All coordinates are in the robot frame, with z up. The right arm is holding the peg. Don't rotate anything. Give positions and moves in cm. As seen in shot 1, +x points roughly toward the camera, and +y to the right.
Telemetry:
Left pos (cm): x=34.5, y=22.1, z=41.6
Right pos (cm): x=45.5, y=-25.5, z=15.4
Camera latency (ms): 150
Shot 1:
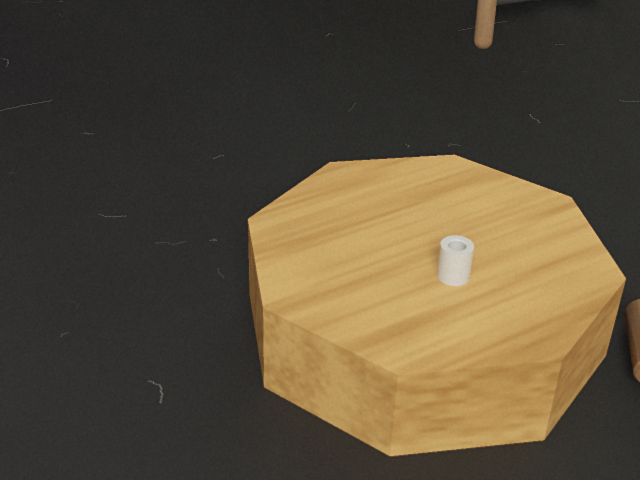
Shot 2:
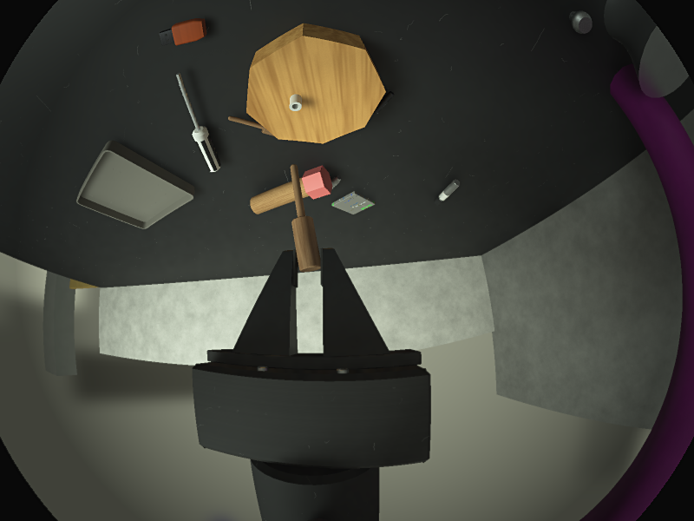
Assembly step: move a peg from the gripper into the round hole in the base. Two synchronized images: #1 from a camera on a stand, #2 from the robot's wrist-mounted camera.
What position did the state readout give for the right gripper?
x=45.5, y=-25.5, z=15.4

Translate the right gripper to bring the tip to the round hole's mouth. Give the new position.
x=45.4, y=-25.5, z=9.5

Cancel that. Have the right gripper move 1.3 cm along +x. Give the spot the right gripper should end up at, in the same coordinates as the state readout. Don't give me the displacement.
x=46.8, y=-25.5, z=15.4
